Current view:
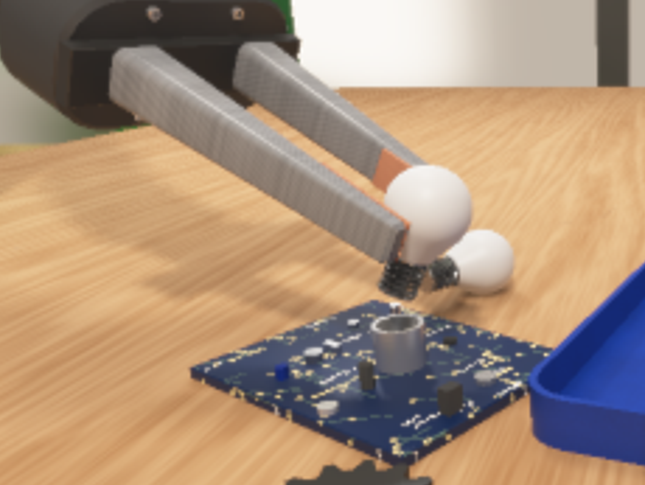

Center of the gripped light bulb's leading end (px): [396, 292]
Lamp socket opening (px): [397, 323]
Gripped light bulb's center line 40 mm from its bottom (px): [438, 185]
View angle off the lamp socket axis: 68.9°
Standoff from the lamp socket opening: 1.08 cm
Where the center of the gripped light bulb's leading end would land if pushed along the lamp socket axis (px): [399, 321]

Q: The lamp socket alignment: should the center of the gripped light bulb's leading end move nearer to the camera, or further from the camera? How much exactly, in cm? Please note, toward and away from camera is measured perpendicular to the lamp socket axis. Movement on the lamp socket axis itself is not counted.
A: Unclear from this view: probably between 0.60 cm nearer and 0.60 cm further. A closer look or another angle would help.

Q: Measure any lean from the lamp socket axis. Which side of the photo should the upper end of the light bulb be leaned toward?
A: The left.

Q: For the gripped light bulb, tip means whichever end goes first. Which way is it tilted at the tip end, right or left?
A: left
